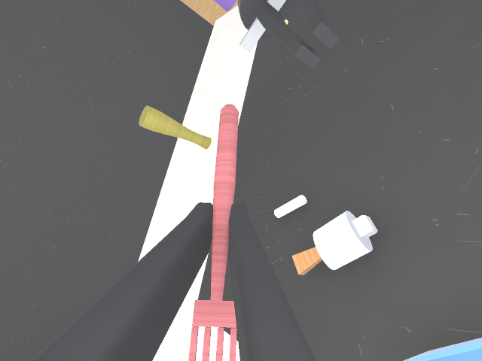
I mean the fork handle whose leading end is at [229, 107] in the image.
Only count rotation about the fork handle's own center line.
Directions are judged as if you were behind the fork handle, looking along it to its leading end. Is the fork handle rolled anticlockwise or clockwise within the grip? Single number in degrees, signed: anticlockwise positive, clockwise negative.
0
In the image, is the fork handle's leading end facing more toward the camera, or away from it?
Away
